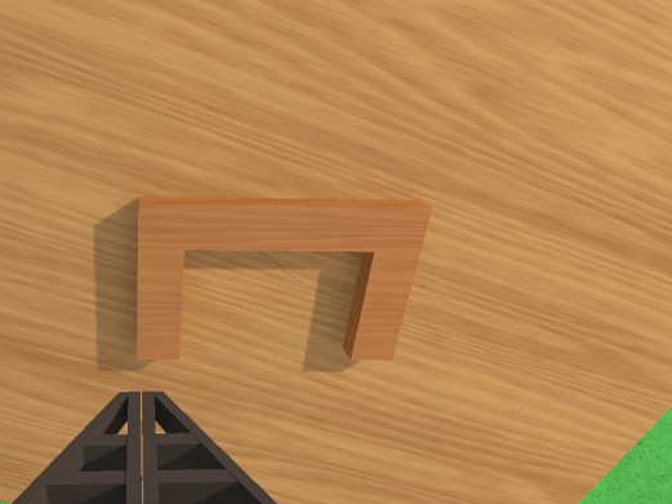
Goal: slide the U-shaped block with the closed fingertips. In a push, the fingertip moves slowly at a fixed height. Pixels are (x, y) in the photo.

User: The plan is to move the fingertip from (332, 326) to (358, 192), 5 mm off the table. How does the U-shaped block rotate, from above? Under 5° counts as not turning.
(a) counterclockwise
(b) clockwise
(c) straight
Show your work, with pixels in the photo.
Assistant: In the photo, it goes mostly up.
The center of mass is at (274, 263).
The push's line passes right of the center of mass.
Pushing up, right of the center of mass, turns it counterclockwise.
Answer: a
